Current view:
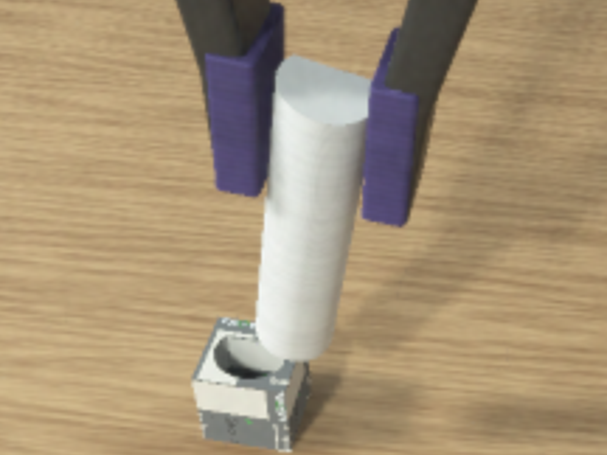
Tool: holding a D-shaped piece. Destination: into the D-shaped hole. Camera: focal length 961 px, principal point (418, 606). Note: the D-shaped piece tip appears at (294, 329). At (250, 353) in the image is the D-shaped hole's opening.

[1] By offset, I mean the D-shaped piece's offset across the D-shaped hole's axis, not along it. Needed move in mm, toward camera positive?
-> -8.6 mm
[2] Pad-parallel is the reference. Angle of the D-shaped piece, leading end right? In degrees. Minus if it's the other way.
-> -7
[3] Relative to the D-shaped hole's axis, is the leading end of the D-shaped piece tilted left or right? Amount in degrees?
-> 8 degrees left
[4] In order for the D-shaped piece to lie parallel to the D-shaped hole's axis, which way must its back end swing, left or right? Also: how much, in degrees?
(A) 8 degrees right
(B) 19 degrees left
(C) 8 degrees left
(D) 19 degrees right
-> C
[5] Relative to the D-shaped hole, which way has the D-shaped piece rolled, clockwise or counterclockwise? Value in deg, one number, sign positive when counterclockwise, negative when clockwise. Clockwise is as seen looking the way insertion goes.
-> 0
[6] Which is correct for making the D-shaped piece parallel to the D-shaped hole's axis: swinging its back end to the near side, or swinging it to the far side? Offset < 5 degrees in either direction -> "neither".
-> far side
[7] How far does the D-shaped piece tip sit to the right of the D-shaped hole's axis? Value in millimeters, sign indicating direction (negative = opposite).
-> 13.4
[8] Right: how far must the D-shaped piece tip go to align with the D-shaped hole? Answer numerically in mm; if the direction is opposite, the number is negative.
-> -13.4
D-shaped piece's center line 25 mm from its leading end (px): (303, 266)
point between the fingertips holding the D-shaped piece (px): (322, 176)
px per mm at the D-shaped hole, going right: 3.4
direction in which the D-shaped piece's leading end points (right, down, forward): [-0.21, 0.40, 0.89]
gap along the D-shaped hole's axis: 14.7 mm
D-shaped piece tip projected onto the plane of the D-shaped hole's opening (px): (297, 369)
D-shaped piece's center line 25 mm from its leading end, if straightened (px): (288, 253)
